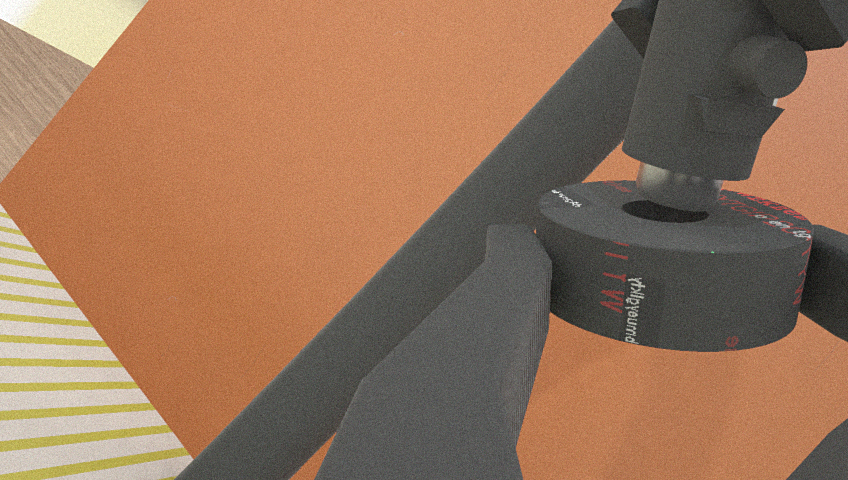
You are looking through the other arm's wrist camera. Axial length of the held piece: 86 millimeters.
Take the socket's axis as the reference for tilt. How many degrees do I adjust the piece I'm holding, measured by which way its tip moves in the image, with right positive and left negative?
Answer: 8°
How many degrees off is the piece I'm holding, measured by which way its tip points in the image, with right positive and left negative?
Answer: -8°
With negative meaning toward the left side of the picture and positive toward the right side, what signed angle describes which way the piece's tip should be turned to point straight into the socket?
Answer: +8°
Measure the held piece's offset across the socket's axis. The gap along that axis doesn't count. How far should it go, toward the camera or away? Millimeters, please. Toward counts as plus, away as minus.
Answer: +2.2 mm
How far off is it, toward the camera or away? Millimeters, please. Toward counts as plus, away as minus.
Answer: -2.2 mm
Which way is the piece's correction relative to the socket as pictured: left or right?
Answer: Left
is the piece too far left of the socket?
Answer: no
